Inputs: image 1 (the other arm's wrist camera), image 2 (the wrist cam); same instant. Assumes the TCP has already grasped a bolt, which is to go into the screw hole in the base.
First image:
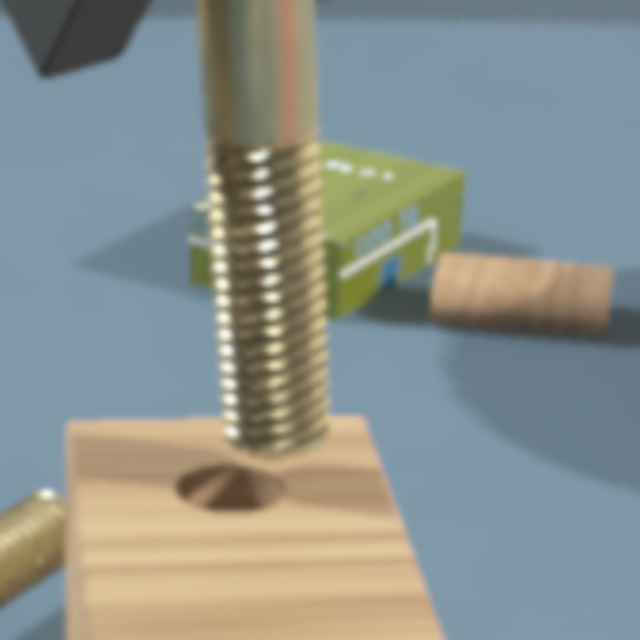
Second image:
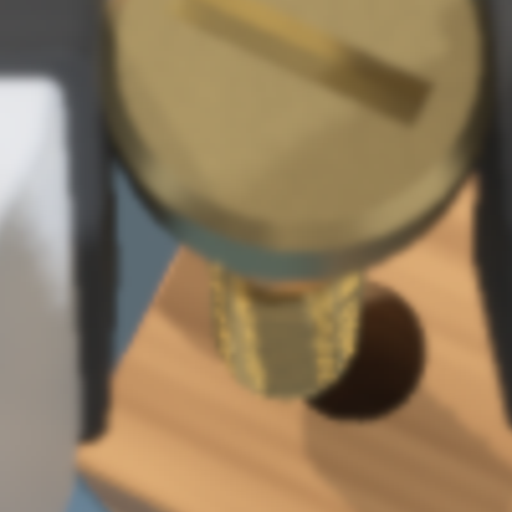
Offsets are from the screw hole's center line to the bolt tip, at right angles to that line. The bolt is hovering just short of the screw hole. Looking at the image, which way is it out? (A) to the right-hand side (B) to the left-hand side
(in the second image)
B
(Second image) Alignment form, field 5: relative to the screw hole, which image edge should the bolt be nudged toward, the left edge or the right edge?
Right edge
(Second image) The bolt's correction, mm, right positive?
5.6 mm
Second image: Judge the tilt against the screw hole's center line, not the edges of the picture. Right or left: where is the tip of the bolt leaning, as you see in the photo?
left
